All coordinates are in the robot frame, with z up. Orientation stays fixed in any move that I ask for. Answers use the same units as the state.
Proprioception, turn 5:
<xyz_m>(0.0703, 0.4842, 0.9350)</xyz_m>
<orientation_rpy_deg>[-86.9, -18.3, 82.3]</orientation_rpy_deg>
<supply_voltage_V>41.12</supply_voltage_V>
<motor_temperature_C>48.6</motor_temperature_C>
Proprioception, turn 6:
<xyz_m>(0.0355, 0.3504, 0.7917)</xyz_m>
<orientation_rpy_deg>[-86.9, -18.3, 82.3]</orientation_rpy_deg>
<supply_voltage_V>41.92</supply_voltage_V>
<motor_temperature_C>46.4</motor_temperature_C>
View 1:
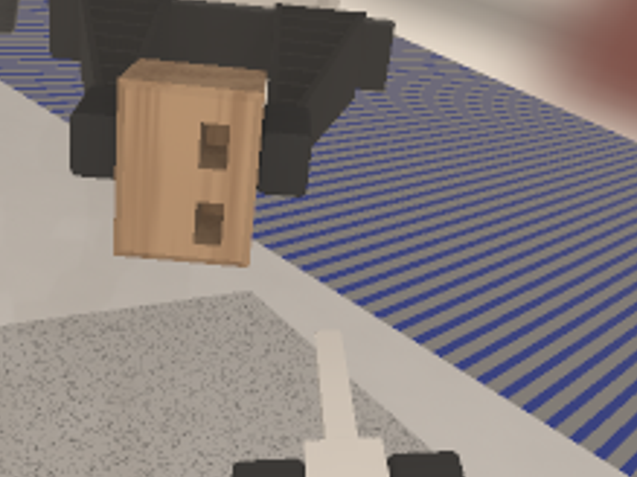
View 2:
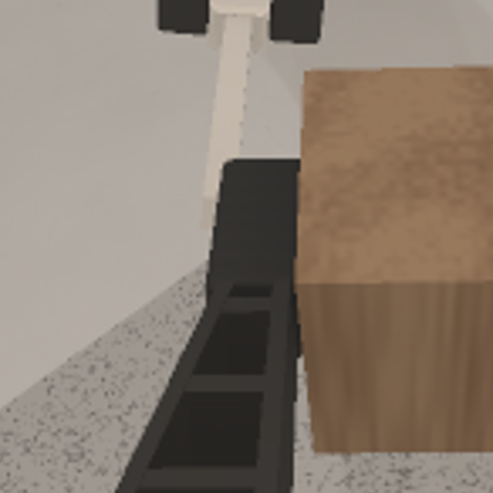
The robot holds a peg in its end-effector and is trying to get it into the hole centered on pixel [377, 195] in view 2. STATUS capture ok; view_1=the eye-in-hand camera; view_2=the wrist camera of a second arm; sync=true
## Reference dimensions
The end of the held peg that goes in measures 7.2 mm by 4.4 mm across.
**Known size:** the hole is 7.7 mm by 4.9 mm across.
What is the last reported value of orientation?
[-86.9, -18.3, 82.3]
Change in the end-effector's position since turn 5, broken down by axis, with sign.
(-0.0348, -0.1338, -0.1433)
